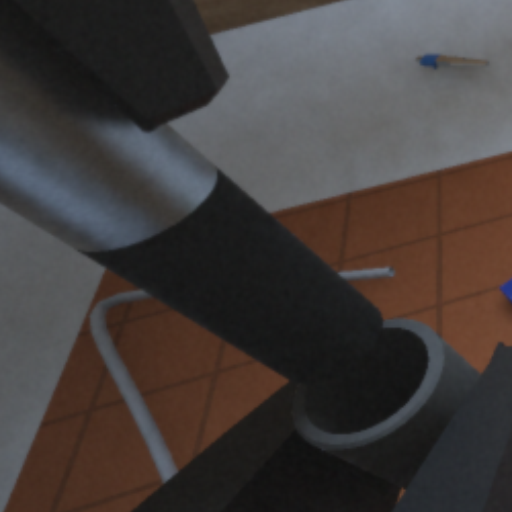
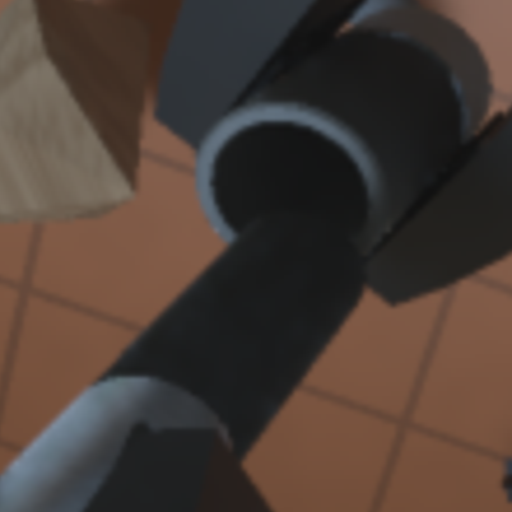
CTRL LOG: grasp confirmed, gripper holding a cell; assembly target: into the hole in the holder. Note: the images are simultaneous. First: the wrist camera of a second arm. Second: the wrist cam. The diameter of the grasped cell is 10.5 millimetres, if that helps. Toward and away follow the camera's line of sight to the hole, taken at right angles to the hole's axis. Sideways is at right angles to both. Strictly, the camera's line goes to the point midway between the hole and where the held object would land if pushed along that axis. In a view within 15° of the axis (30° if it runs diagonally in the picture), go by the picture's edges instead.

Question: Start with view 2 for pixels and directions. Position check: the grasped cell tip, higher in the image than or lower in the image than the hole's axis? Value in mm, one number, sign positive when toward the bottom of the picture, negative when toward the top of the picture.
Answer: 4.7
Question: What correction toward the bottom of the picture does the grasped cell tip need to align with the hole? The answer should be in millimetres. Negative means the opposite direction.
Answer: -4.7
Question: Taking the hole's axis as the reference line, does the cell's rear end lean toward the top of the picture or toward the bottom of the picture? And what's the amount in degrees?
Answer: down, 2°
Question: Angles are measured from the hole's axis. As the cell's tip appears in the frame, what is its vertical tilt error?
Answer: Tip tilted up
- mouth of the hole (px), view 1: (368, 378)
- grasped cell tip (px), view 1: (334, 341)
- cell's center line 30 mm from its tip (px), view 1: (65, 143)
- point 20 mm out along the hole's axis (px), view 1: (225, 280)
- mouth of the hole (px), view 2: (290, 193)
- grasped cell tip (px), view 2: (302, 267)
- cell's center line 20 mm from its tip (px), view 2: (178, 412)
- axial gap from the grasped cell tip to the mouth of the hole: 1.4 mm
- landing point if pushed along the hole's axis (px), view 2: (309, 259)
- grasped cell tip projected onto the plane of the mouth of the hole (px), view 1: (342, 347)
